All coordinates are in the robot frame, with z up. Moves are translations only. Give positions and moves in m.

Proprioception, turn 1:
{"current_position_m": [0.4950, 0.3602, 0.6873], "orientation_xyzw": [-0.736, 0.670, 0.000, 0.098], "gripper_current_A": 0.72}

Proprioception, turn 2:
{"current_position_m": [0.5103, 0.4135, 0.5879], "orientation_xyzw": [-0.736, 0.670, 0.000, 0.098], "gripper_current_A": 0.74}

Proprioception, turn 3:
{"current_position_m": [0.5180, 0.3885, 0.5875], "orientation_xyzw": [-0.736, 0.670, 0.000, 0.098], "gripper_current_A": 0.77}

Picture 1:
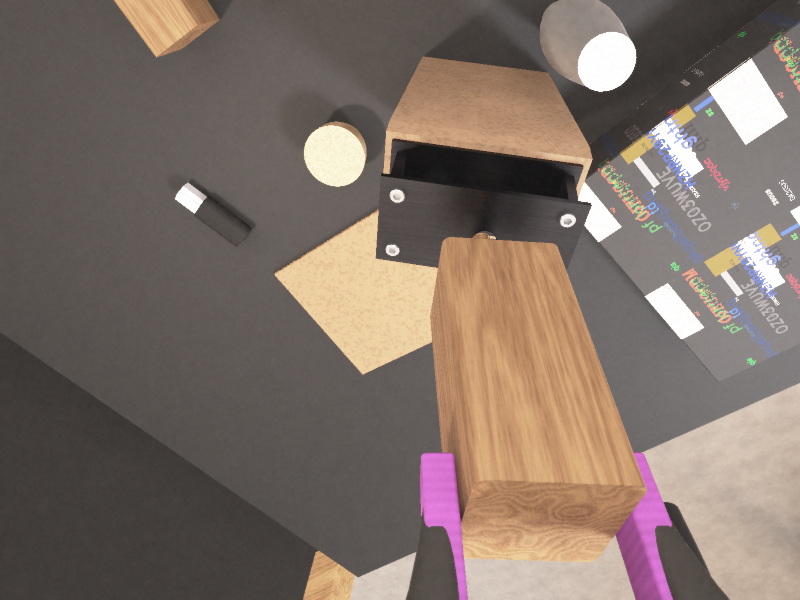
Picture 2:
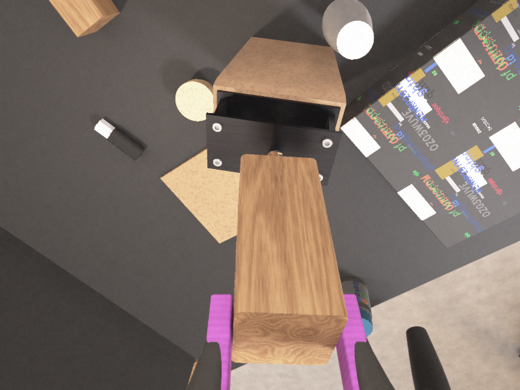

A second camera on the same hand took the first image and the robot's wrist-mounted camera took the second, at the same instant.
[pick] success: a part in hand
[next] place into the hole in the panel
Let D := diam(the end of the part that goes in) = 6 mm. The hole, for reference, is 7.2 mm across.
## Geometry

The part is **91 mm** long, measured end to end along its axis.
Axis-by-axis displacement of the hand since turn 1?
[0.0230, 0.0283, -0.0998]
